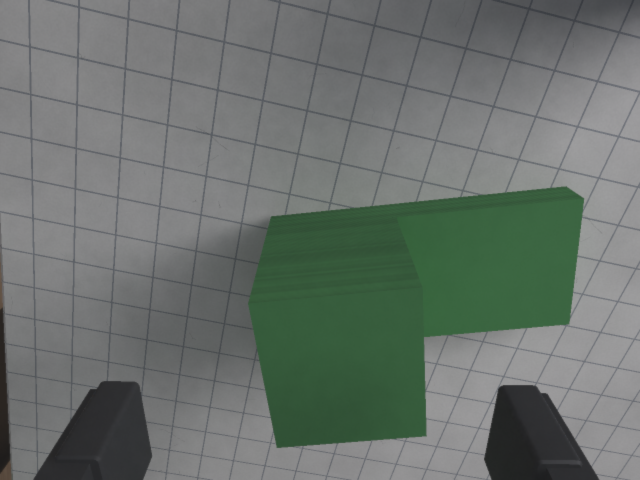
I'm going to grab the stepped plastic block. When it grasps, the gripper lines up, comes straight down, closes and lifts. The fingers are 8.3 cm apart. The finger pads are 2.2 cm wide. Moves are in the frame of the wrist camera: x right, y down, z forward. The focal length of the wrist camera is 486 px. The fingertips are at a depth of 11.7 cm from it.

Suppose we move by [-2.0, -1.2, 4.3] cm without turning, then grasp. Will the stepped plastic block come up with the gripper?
No
